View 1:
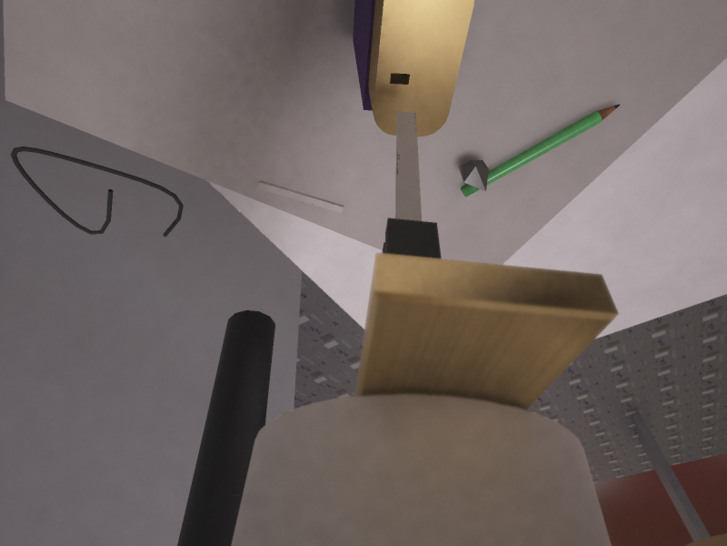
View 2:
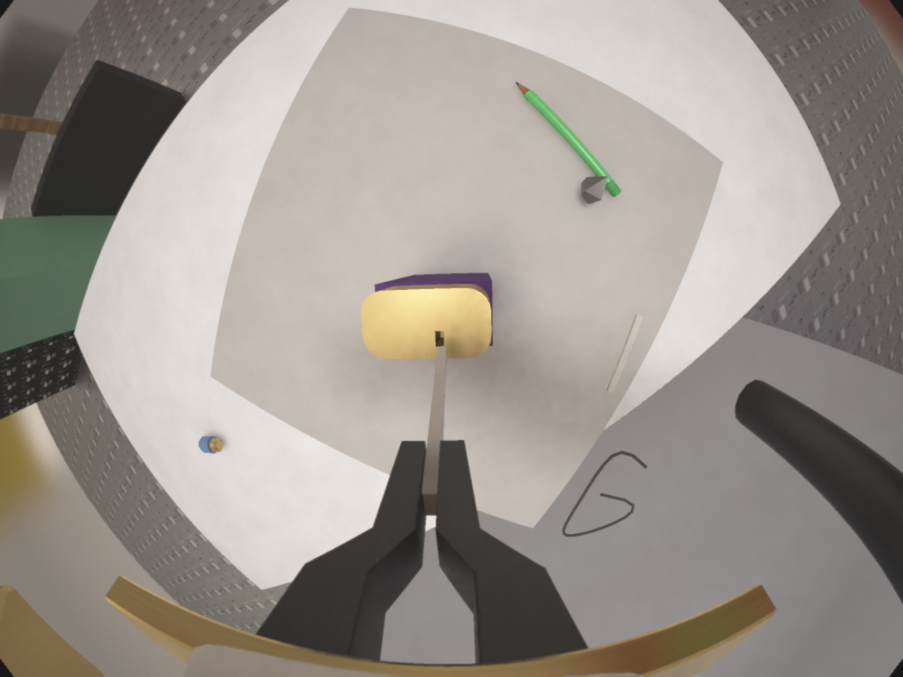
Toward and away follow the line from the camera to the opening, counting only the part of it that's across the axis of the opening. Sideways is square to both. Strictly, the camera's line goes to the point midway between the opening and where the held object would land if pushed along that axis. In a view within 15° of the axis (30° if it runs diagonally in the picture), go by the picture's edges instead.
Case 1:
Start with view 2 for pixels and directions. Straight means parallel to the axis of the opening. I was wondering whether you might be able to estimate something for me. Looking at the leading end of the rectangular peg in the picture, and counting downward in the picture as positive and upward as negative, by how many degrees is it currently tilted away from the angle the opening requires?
-6.5°
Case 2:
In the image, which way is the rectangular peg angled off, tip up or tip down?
Tip up
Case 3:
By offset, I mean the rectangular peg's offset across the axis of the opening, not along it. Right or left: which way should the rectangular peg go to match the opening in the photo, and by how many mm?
Left, 4 mm
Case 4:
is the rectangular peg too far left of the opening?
no
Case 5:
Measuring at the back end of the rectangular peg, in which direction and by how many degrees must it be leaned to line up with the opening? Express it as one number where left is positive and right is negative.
+4.8°
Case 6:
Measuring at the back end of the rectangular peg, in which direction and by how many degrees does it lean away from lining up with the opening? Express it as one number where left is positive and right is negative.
-4.8°
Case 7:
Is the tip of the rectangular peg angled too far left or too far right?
Too far left
